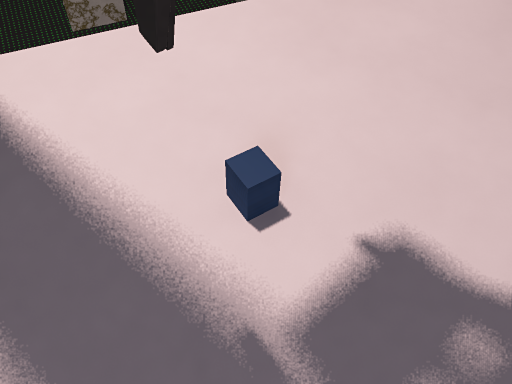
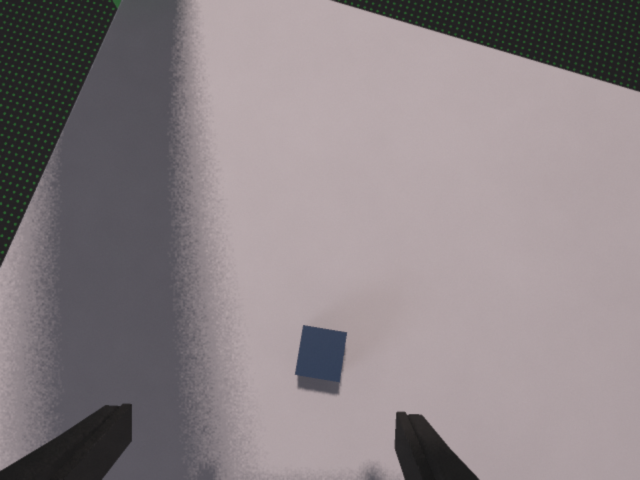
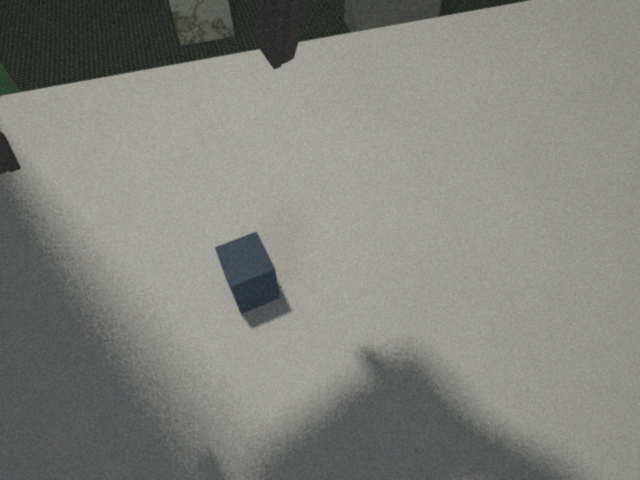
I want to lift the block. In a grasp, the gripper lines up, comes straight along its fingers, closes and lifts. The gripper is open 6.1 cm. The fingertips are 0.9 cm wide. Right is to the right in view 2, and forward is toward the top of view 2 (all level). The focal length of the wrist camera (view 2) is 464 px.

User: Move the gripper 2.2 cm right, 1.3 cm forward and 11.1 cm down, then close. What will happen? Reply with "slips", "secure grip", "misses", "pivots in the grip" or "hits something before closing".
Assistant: secure grip

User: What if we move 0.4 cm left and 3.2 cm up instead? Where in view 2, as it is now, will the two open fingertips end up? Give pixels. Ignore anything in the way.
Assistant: (37, 460) and (404, 470)

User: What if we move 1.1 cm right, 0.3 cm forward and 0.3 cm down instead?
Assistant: (184, 405) and (436, 412)
